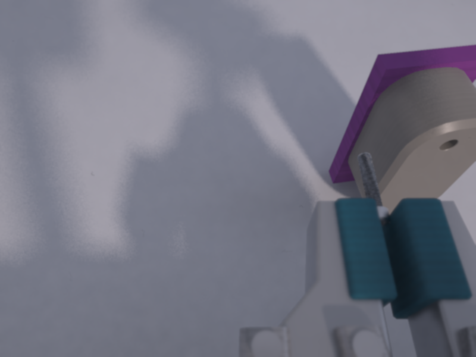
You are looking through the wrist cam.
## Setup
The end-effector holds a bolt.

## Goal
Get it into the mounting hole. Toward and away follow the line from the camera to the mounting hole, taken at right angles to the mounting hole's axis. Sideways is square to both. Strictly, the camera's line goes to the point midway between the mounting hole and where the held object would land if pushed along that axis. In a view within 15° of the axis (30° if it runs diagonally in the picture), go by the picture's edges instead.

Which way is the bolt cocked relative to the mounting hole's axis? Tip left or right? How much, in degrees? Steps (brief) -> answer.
Tip at (364, 156)
10 mm back along its center line: (372, 194)
If it were straight, that would be at (380, 193)
The difference has a component of 6.4 px left
At about 4.87 px/mm, that's 6.4 / 4.87 = 1.3 mm
Its tail end leans asin(1.3 / 10) = 7° that way, so its tip points right
=> Right, 7°
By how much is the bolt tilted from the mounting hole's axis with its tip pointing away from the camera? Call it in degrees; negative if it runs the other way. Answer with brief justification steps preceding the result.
Tip at (364, 156)
10 mm back along its center line: (372, 194)
If it were straight, that would be at (380, 193)
The difference has a component of 2.1 px toward the camera
At about 1.97 px/mm, that's 2.1 / 1.97 = 1.1 mm
Its tail end leans asin(1.1 / 10) = 6° that way, so its tip points away from the camera
=> 6
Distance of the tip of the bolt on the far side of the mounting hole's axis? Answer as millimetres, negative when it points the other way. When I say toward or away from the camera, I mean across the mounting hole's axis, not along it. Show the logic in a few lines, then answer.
Tip at (364, 156), mounting hole at (448, 145)
Gap along the axis ≈ 4.3 mm
Pushed straight in, it lands at (357, 141)
Its miss has a component of 41.2 px toward the camera
Scale that way ≈ 1.93 px/mm
Offset = 41.2 / 1.93 = 21.3 mm
=> -21.3
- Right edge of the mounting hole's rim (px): (457, 141)
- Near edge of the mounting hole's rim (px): (447, 141)
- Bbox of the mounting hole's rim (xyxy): [439, 139, 457, 150]
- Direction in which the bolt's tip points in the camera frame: [0.00, -0.84, 0.54]
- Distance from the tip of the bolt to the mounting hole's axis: 27.8 mm
